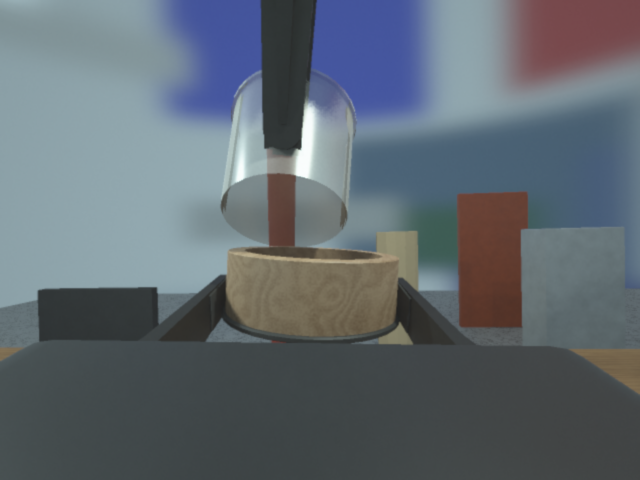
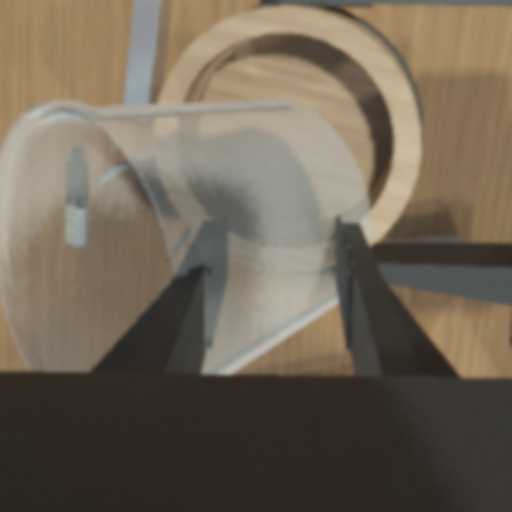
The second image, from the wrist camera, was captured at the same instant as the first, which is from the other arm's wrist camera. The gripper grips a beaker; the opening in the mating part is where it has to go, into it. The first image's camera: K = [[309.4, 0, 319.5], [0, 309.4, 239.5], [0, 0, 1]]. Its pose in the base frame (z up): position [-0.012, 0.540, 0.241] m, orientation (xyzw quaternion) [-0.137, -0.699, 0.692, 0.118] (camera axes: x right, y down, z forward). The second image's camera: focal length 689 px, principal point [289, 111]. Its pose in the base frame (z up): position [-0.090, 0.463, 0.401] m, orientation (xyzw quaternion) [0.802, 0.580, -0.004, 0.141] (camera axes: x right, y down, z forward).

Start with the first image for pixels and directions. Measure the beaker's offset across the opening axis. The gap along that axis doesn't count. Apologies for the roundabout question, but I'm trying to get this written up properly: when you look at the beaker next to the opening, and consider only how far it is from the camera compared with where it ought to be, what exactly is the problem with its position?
It's too close to the camera
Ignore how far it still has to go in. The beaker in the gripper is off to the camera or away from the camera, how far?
To the camera, 2 mm.
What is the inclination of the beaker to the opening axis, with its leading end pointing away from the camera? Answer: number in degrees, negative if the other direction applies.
-33
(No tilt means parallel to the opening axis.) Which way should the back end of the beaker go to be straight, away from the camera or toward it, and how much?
Toward the camera, 33 degrees.
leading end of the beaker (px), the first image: [284, 216]
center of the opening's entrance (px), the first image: [313, 252]
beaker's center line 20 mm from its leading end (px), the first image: [288, 179]
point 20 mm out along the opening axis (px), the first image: [316, 204]
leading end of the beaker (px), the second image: [282, 206]
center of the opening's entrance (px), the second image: [283, 143]
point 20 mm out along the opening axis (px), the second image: [269, 160]
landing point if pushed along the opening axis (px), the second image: [291, 190]
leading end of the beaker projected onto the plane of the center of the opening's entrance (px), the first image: [283, 251]
